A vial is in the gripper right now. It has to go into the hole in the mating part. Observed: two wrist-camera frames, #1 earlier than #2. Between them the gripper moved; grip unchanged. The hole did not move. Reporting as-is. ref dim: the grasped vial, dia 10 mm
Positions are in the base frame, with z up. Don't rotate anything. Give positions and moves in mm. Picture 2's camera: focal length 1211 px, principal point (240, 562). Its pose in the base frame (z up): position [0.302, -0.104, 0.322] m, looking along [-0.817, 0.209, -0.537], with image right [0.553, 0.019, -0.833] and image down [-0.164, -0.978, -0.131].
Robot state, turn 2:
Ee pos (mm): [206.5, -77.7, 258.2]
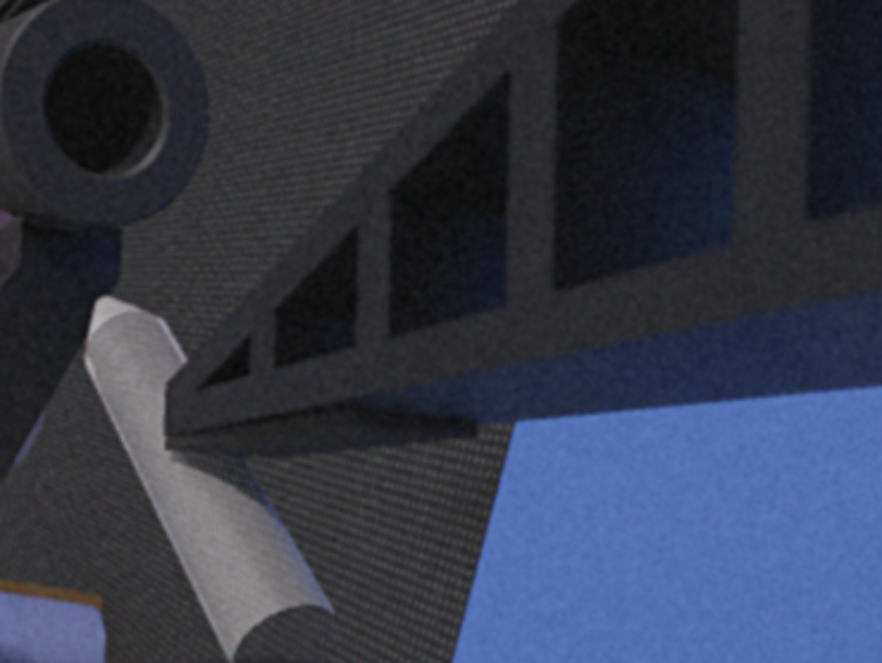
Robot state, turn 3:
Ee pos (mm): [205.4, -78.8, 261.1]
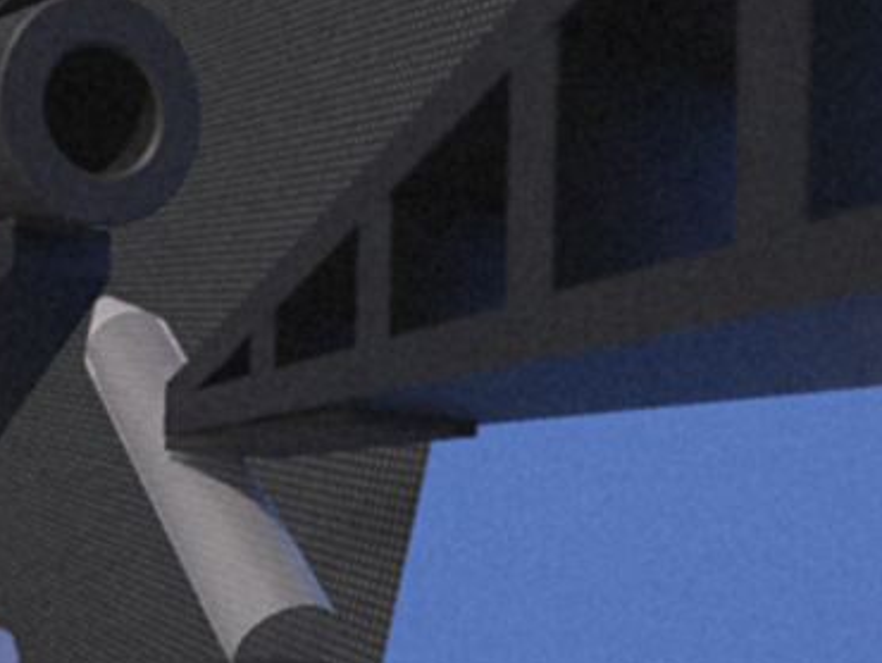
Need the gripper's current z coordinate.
261.1

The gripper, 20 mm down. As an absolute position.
[205.4, -78.8, 241.1]

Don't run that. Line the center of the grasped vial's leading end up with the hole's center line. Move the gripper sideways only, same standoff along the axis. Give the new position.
[213.7, -59.6, 265.7]
